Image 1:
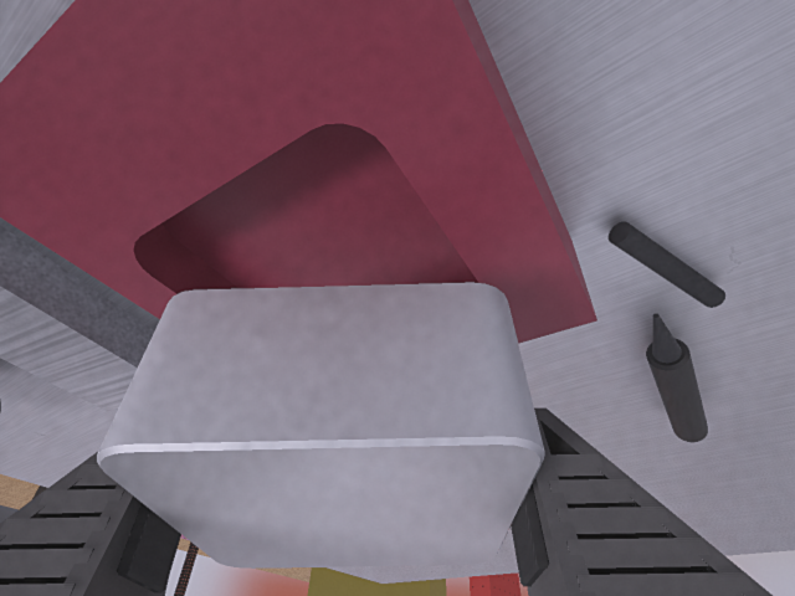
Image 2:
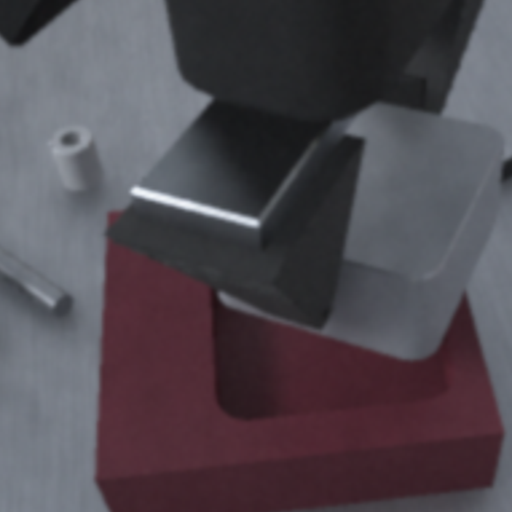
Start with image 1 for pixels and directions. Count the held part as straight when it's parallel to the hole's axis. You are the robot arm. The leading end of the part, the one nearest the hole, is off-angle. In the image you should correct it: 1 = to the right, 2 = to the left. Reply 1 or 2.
1
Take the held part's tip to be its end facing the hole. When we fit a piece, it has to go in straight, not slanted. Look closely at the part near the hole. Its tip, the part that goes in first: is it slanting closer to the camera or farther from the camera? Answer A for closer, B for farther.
B
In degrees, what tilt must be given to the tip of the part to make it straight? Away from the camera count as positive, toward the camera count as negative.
-3°
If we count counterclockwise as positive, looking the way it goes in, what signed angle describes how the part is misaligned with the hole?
-30°
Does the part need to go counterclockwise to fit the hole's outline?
Yes
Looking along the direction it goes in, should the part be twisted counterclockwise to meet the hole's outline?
Yes.
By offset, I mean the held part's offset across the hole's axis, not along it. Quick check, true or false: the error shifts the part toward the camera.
False
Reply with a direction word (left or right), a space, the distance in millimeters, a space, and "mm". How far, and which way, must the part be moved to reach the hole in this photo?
left 7.9 mm
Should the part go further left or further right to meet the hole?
left
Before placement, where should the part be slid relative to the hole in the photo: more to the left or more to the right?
It should be slid more to the left.
